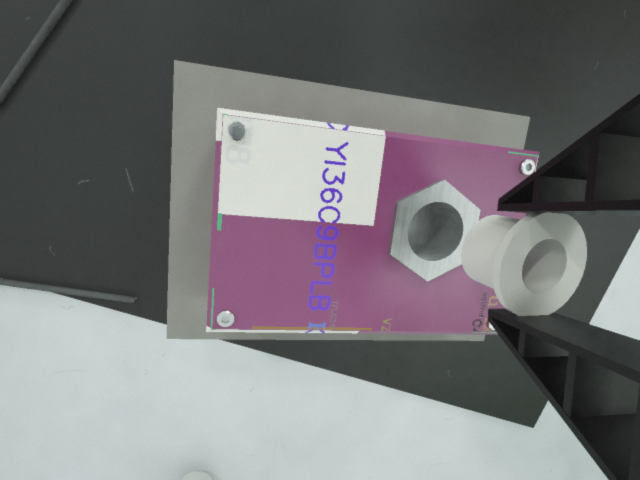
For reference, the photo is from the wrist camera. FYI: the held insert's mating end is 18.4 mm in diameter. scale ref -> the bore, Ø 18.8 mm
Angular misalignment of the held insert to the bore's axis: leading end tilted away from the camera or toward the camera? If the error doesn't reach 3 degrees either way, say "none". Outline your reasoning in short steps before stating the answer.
If it were straight, the held insert would be seen about 39° from end-on
It's seen about 45° from end-on
Its back end leans 45 - 39 = 6° away from the camera, so its leading end points toward the camera
Answer: toward

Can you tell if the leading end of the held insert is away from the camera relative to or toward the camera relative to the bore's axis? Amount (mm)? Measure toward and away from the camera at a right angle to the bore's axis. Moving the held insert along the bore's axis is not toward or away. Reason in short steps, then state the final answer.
Leading end at (490,249), bore at (436,231)
Gap along the axis ≈ 18.7 mm
Pushed straight in, it lands at (452,235)
Its miss has a component of 16.3 px away from the camera
Scale that way ≈ 2.83 px/mm
Offset = 16.3 / 2.83 = 5.8 mm
Answer: away, 5.8 mm

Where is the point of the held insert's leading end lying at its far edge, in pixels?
(514,258)

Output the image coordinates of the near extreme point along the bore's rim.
(410,222)

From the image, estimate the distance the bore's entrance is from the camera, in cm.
11.9 cm

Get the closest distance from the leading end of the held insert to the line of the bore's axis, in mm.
5.8 mm
